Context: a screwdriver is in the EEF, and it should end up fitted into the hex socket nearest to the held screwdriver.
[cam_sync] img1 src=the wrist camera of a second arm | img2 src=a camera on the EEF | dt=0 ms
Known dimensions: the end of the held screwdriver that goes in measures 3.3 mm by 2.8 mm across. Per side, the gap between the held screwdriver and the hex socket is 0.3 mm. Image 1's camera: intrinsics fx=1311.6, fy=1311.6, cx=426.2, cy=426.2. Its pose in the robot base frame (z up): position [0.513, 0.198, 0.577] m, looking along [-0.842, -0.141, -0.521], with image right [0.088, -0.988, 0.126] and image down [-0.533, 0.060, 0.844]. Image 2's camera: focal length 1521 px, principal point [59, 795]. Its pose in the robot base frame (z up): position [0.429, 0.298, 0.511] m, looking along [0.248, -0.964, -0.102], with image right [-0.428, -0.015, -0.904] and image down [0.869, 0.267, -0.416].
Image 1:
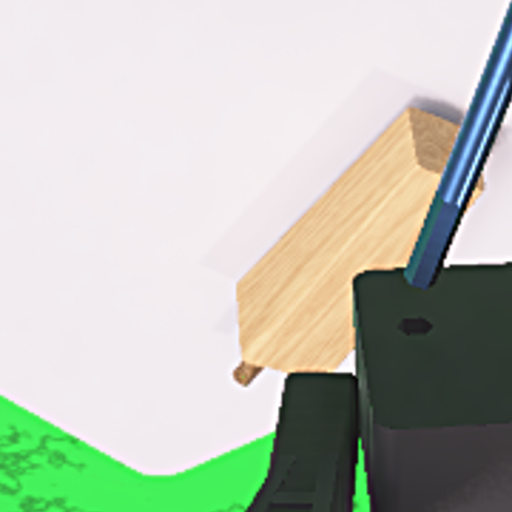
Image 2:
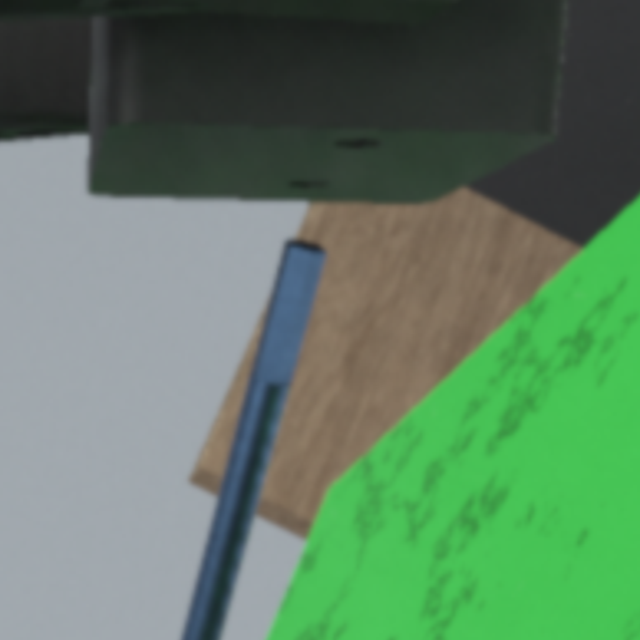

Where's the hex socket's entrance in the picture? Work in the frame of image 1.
[414, 326]
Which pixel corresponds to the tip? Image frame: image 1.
[418, 280]
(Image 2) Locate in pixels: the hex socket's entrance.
[358, 143]
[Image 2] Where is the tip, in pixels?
[306, 244]
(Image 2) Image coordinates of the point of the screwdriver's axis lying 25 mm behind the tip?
[222, 558]
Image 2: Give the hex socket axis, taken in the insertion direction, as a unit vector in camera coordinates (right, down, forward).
[0.02, -0.97, -0.24]
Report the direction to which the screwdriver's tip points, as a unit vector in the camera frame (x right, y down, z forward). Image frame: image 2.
[0.19, -0.84, -0.51]
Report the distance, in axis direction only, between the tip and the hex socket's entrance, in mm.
6.9 mm
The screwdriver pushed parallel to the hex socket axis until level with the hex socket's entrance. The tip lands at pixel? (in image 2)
[312, 142]
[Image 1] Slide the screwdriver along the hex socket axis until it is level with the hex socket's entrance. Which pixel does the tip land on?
[418, 342]
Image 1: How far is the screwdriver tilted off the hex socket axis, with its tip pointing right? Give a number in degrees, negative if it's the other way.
-18
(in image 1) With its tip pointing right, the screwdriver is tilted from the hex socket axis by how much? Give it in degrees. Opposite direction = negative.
-18
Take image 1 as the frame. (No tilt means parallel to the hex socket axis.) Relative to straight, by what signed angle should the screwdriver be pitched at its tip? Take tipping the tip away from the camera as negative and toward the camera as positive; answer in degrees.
+8°
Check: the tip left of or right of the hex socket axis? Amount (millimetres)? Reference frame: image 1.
right, 0.4 mm
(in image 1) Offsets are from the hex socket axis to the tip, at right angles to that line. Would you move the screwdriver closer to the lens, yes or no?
No
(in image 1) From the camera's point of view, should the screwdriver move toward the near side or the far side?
Toward the far side.
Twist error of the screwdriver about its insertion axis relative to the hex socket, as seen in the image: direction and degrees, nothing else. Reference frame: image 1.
clockwise 8°
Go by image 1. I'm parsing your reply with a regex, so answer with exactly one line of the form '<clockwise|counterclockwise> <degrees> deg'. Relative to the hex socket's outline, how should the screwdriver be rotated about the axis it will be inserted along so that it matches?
counterclockwise 8 deg
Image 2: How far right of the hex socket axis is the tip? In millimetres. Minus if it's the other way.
-3.3
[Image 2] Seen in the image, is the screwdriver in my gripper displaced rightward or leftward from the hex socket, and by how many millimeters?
Leftward, 3.3 mm
